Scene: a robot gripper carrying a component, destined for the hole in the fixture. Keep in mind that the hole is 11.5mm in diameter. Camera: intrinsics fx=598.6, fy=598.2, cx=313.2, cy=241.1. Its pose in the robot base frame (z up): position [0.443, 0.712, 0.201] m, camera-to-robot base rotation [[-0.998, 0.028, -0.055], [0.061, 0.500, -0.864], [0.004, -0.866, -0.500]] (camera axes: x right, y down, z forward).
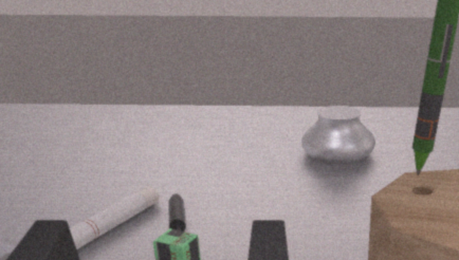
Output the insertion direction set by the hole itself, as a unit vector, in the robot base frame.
[0.00, 0.00, -1.00]

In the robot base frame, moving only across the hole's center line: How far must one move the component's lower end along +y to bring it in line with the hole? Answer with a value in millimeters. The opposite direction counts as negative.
0.4

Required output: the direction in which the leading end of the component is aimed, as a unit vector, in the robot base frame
[0.08, 0.00, -1.00]

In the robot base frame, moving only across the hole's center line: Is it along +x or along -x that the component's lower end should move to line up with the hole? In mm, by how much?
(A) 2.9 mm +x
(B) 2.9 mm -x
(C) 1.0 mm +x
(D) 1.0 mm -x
B

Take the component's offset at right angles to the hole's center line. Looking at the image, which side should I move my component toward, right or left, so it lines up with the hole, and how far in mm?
Right, 2.9 mm

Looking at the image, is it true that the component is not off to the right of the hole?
Yes

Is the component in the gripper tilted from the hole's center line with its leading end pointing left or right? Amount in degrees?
left, 4 degrees

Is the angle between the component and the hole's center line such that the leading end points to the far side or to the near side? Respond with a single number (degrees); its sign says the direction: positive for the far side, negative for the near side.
-1

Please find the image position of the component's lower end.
(417, 175)

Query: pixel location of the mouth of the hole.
(421, 189)

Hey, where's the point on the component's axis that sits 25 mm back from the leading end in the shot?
(426, 129)

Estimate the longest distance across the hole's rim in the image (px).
22 px

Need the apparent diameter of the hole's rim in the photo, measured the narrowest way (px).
9 px

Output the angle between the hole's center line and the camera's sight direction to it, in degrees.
65 degrees

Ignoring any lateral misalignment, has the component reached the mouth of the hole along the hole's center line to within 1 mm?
no

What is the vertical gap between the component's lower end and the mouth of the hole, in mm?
8.1 mm

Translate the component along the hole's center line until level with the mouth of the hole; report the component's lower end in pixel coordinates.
(416, 189)

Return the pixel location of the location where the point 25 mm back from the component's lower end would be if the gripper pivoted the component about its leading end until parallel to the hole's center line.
(422, 128)
